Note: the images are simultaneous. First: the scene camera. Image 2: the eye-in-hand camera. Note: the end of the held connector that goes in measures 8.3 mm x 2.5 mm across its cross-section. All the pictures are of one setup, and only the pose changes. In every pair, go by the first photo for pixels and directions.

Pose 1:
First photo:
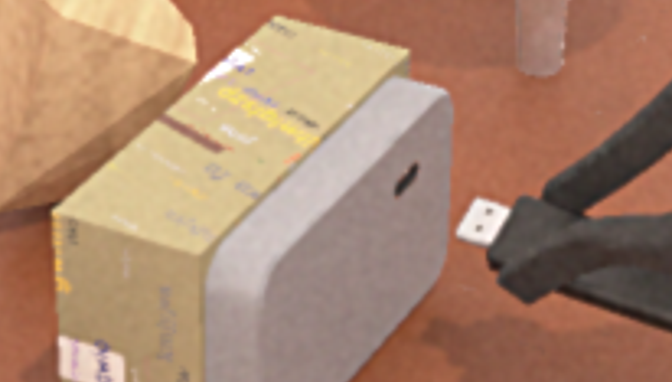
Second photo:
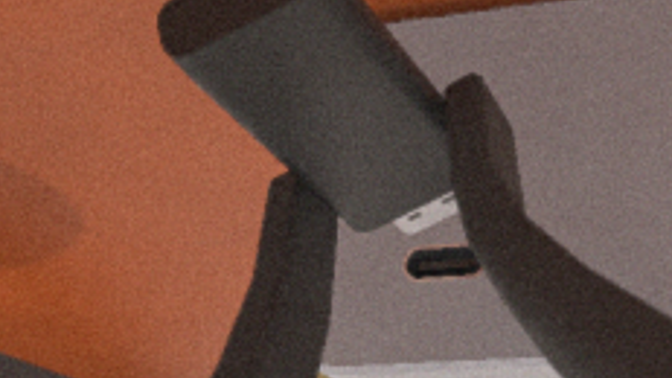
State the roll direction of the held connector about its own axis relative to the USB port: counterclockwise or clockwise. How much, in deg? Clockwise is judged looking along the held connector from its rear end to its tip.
counterclockwise, 23.1°
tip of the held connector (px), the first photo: (466, 218)
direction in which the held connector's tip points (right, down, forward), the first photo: [-0.86, -0.30, 0.40]

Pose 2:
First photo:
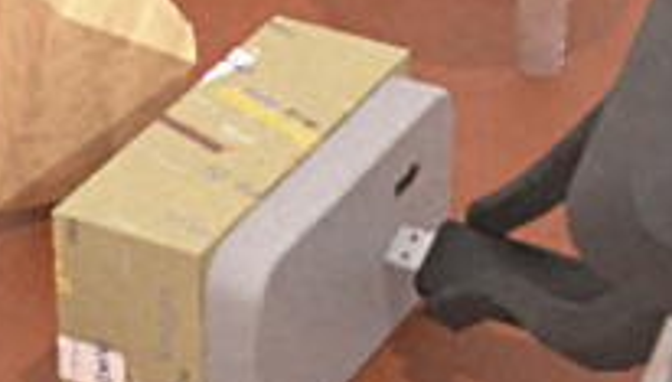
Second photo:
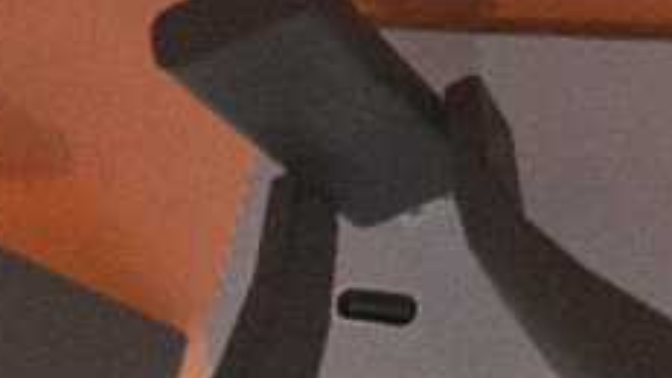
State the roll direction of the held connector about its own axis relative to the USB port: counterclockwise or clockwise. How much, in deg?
counterclockwise, 28.7°
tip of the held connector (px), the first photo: (394, 245)
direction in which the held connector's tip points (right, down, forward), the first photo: [-0.87, -0.26, 0.41]
